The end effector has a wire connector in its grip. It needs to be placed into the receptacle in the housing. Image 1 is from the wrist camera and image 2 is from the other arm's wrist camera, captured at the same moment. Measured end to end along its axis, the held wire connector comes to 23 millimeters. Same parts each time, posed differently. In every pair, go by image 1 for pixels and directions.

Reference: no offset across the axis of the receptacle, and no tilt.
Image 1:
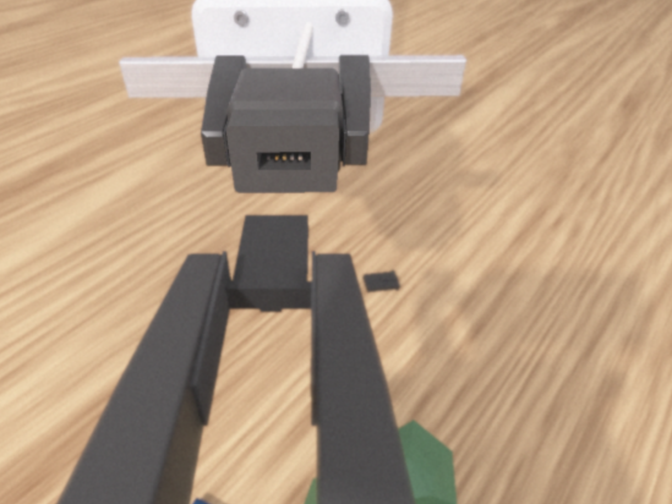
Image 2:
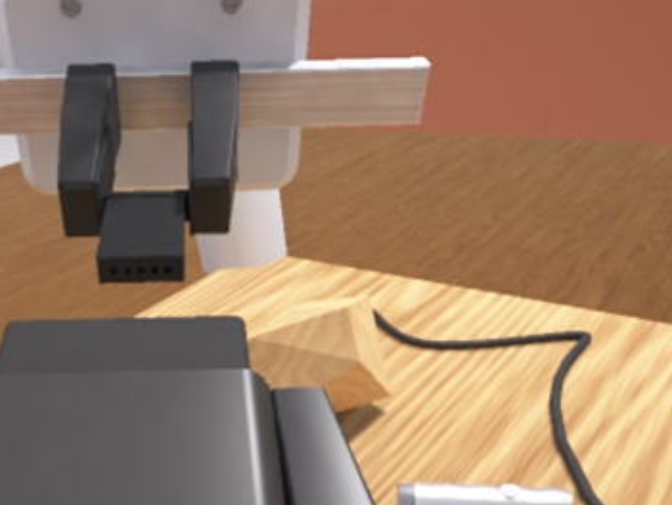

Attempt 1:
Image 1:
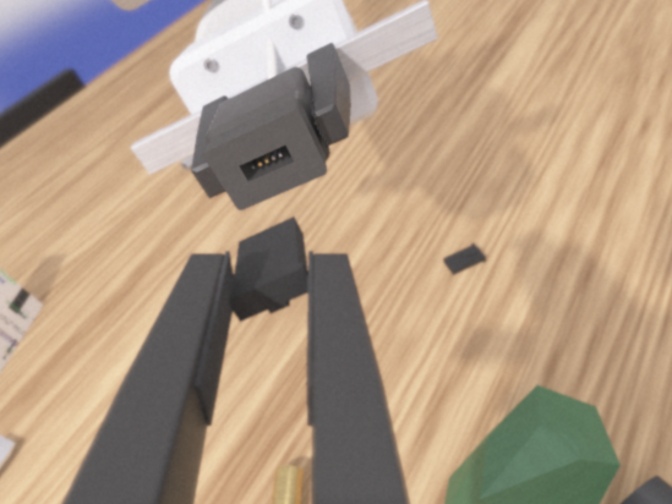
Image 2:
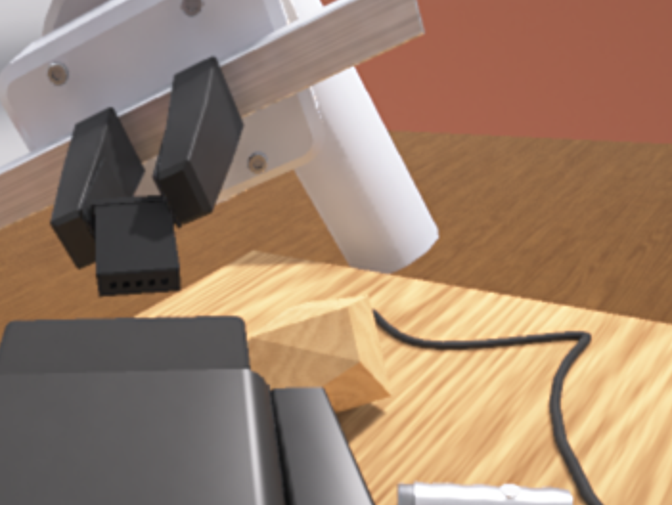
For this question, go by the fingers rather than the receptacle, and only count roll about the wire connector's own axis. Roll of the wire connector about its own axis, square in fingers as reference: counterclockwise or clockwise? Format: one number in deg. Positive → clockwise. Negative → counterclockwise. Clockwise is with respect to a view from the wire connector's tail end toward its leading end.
-24

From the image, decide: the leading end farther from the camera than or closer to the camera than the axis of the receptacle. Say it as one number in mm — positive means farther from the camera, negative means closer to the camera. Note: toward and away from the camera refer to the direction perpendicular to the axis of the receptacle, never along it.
3.0

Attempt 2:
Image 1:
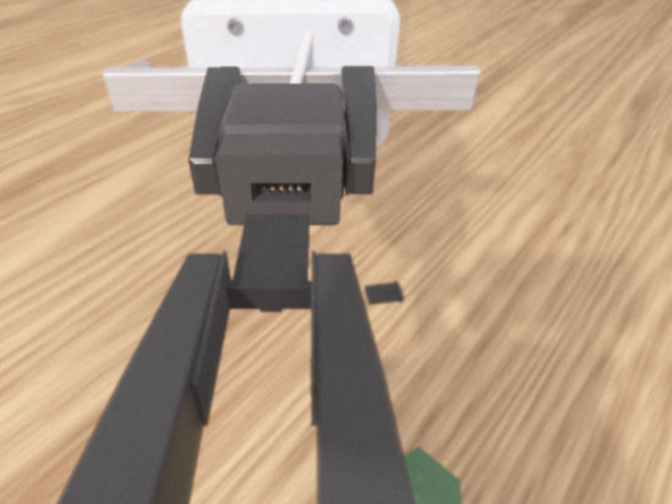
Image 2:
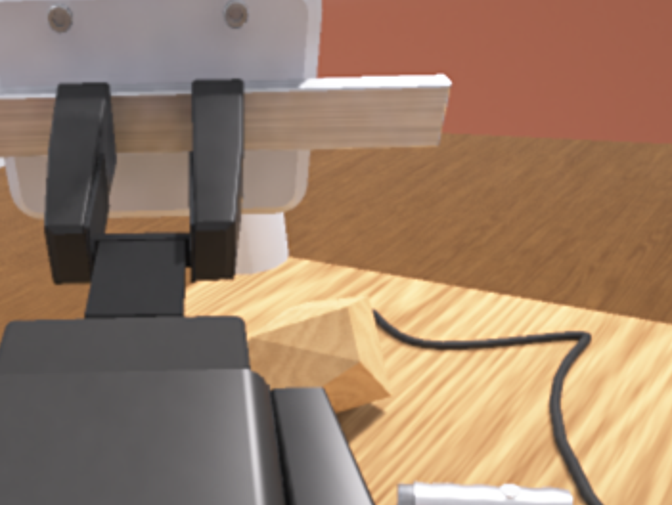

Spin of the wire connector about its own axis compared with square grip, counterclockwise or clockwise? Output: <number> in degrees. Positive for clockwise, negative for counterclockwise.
0

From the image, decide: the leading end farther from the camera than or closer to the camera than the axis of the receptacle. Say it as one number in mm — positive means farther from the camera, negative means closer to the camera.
0.0
